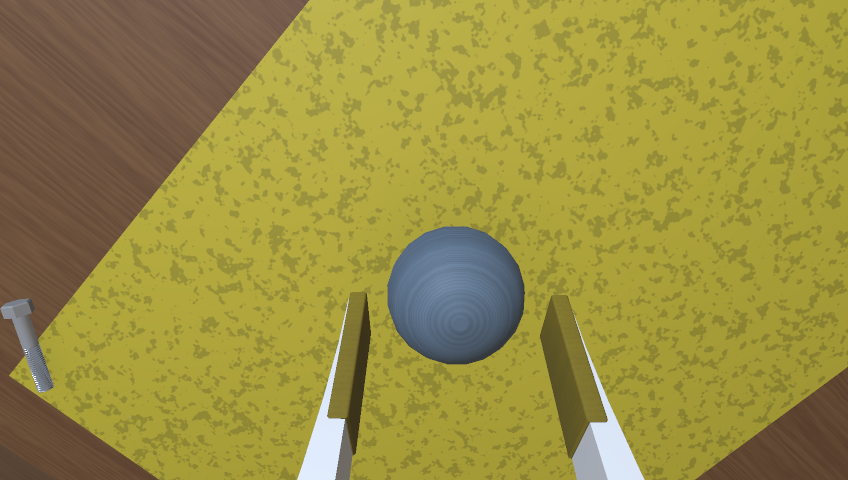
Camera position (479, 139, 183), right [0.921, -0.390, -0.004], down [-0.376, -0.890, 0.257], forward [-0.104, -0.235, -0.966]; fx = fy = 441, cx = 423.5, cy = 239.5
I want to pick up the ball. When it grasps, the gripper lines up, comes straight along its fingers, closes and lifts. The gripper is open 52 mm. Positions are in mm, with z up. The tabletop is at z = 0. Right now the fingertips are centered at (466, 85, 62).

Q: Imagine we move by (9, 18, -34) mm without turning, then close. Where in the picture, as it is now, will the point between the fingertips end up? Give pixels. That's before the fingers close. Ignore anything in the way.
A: (455, 224)

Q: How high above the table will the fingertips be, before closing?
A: 28 mm

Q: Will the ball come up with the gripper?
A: No.
